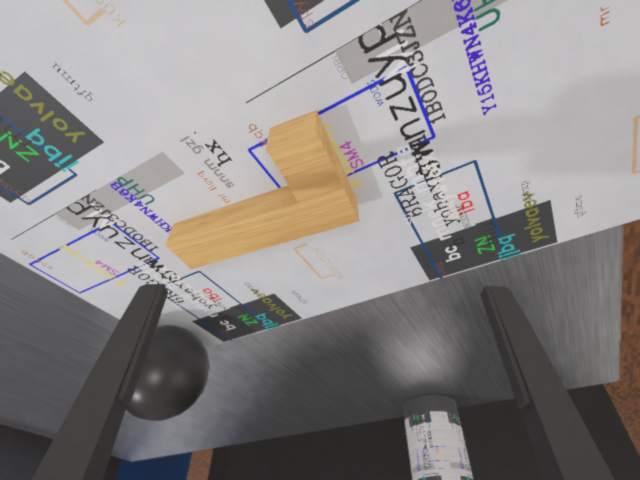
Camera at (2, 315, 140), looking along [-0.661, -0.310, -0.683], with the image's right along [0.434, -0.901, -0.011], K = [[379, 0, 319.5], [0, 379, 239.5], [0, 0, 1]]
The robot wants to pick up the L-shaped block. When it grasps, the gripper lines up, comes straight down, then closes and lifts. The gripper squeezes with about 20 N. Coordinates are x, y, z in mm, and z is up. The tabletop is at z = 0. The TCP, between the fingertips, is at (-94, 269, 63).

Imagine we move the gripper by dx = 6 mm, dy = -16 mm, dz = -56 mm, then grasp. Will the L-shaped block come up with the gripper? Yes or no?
Yes

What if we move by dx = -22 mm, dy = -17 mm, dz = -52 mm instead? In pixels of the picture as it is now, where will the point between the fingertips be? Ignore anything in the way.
(334, 234)
